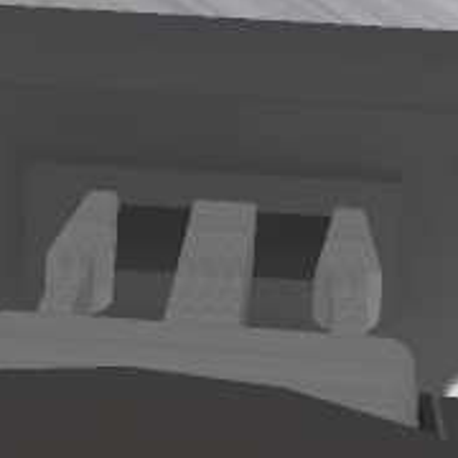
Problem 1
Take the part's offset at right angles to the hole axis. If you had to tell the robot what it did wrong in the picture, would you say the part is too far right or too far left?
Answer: I'd say it's too far right.
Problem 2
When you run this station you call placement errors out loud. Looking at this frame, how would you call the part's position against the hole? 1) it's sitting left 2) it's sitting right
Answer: 2
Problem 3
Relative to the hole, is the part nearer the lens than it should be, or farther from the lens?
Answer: Nearer
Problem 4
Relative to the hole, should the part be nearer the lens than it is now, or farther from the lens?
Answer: Farther
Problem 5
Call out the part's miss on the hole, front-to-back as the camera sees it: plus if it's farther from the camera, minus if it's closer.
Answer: -6.7 mm
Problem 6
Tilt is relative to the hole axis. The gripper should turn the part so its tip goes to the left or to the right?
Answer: So the tip goes to the left.
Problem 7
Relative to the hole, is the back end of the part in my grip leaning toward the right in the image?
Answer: No
